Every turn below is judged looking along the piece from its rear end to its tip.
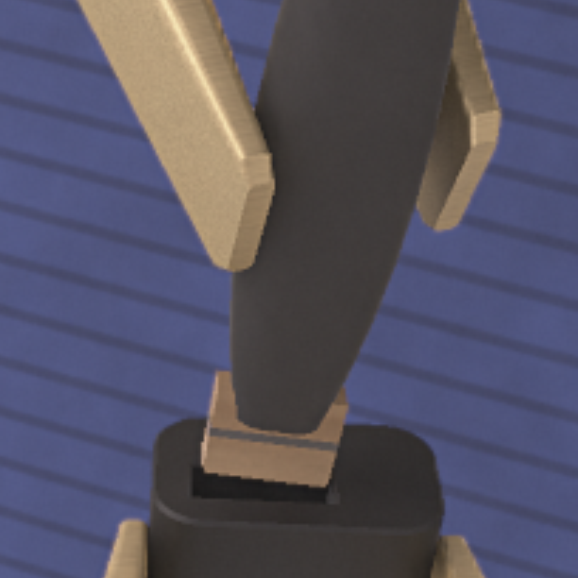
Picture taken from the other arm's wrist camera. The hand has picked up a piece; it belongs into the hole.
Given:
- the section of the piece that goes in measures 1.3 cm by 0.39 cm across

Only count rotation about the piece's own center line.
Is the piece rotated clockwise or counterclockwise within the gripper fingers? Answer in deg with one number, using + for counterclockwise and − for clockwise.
-18

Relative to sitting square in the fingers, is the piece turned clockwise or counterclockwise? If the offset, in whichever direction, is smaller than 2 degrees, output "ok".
clockwise
